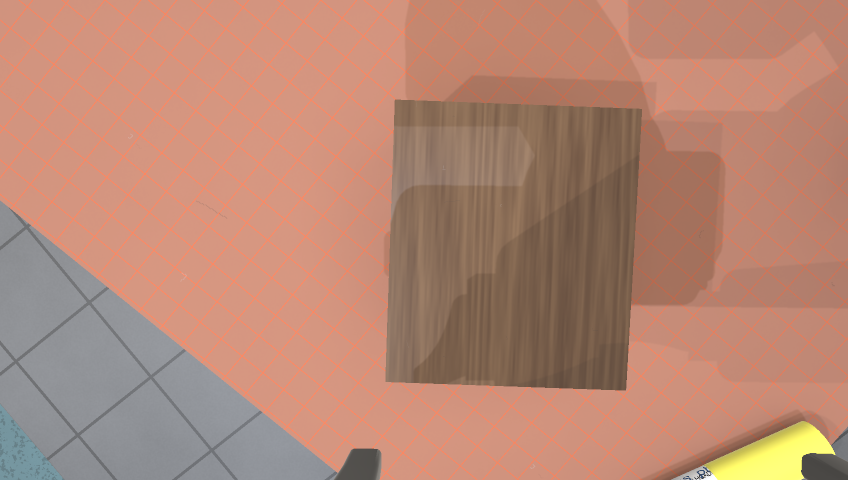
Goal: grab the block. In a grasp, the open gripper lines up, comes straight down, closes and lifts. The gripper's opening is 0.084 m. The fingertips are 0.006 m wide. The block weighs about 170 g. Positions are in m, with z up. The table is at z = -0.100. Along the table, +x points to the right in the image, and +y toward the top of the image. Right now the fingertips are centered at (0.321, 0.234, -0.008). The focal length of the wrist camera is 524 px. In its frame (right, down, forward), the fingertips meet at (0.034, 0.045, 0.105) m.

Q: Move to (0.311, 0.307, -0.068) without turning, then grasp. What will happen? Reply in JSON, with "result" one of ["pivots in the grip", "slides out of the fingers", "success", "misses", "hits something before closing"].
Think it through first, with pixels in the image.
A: Open fingertips: (363, 138) and (635, 141)
Their height above the table: 0.032 m
Way in: clear.
The fingers overlap it by 0.031 m from their tips.
Width at the pads: 0.061 m
Once gripped, the pads press on it head-on.
Weight: about 170 g
Center of mass: (494, 240), 0.031 m horizontally from the middle of where it's gripped
The pads can hold that.
Answer: {"result": "success"}
